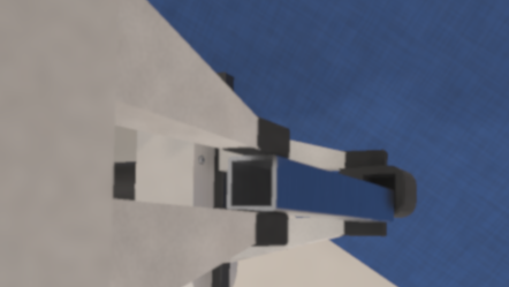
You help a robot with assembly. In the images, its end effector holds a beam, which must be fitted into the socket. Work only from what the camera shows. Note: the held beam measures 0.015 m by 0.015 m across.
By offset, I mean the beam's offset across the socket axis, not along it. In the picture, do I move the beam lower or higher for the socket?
Move it higher in the picture.
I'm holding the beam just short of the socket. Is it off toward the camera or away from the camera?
It's off toward the camera.
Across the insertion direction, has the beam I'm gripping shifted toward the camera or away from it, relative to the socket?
It has shifted toward the camera.
